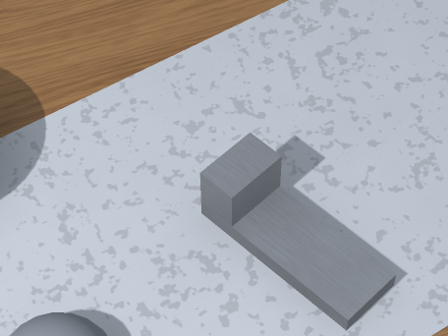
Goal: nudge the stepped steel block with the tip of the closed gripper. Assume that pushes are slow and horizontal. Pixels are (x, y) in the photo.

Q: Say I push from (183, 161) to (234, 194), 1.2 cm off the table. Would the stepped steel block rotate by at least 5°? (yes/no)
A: no
